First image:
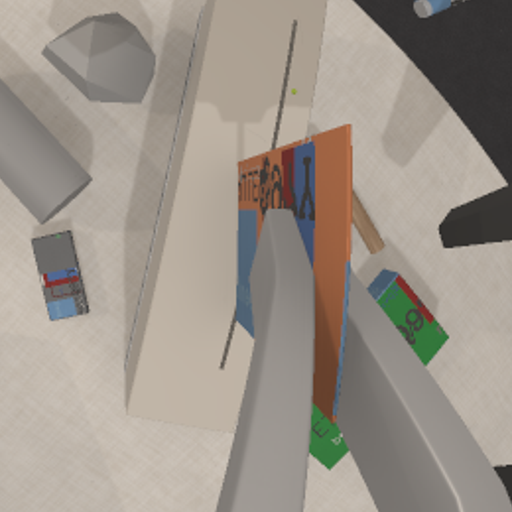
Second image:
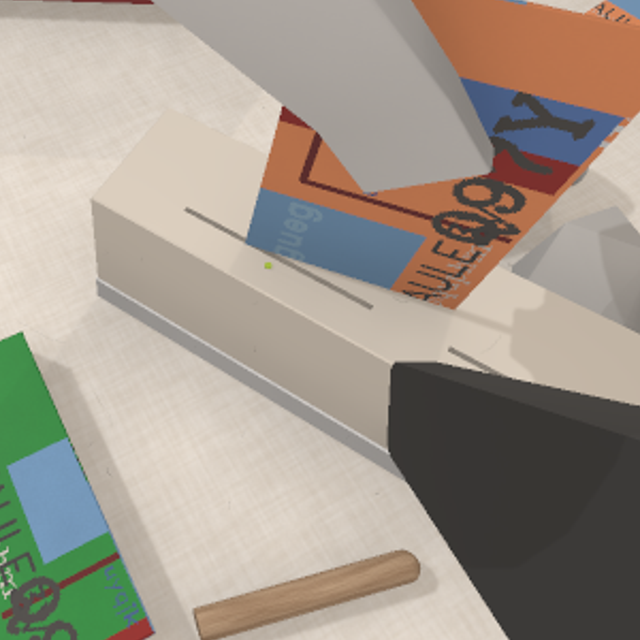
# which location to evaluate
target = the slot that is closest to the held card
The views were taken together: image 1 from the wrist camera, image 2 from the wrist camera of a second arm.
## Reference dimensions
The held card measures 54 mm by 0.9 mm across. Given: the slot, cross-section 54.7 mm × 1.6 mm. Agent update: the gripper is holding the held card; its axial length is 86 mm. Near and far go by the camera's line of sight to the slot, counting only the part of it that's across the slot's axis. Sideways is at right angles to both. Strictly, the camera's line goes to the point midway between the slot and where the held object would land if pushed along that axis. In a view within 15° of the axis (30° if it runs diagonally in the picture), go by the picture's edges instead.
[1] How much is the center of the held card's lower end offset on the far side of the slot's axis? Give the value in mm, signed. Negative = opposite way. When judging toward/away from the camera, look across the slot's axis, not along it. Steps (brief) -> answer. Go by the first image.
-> The first image: tip at (238, 241), slot at (240, 295)
The second image: tip at (346, 274), slot at (274, 256)
Let g be the gap along the axis, d the offset away from the first image's camera, and s the offset downward in the first image
s ≈ -15.8 mm
In the first image it looks -11.8 mm out along the axis: 0.29 g + 0.94 d + 0.15 s = -11.8
In the second image it looks 1.4 mm out along the axis: 0.54 g - 0.75 d + 0.39 s = 1.4
Solving: g = 0.0 mm, d = -10.0 mm
Answer: -10.0

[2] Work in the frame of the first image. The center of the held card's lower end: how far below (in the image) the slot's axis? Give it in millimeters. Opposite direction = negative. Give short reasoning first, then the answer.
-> Tip at (238, 241), slot at (240, 295)
Gap along the axis ≈ 0.1 mm
Pushed straight in, it lands at (238, 241)
Its miss has a component of 45.9 px toward the top of the picture
Scale that way ≈ 2.91 px/mm
Offset = 45.9 / 2.91 = 15.8 mm
Answer: -15.8

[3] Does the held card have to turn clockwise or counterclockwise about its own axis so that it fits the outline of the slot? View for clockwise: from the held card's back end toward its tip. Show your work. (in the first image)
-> Across its tip, its midline runs from (236, 315) to (238, 166)
Matched to the slot, that would run from (221, 314) to (254, 168)
So it's rolled about 12° counterclockwise
Answer: clockwise
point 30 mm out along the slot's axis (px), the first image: (263, 314)
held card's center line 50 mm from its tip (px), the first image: (284, 257)
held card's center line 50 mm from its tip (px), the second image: (416, 151)
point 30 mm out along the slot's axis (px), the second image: (298, 188)
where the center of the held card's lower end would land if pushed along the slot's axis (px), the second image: (346, 275)
